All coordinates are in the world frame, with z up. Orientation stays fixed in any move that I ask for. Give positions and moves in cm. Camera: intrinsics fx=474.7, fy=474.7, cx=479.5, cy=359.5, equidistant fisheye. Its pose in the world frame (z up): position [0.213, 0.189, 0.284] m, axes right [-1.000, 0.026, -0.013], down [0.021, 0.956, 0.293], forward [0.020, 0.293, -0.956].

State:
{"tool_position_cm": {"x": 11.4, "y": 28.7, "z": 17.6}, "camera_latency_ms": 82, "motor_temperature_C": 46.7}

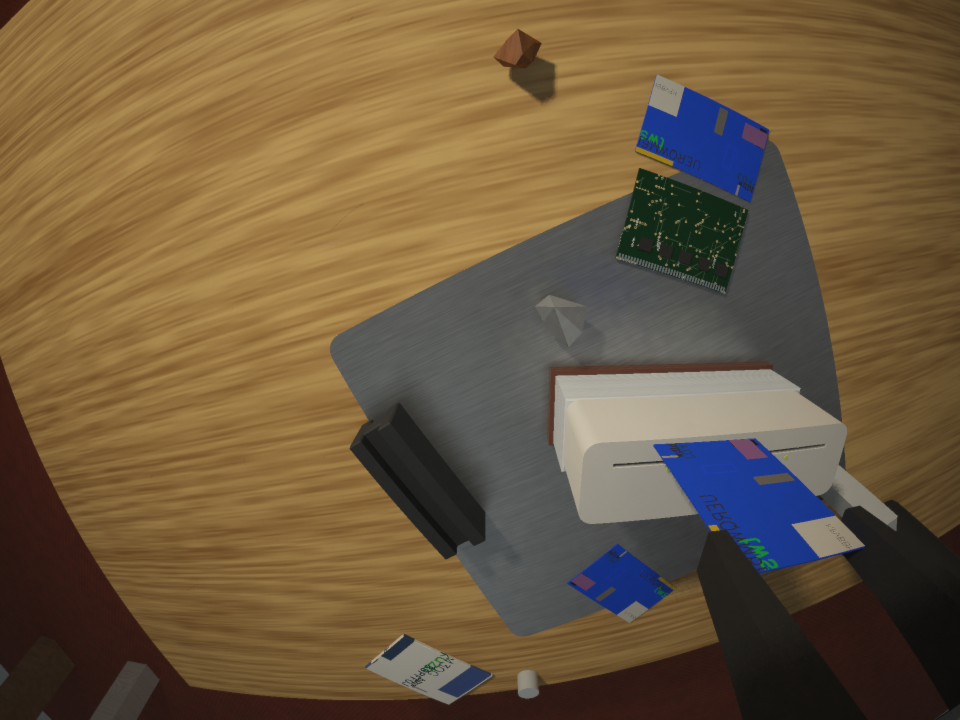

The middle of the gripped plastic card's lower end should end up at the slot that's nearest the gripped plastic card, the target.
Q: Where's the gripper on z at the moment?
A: 17.6 cm
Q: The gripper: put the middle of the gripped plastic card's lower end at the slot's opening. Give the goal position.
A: {"x": 12.9, "y": 30.0, "z": 17.0}
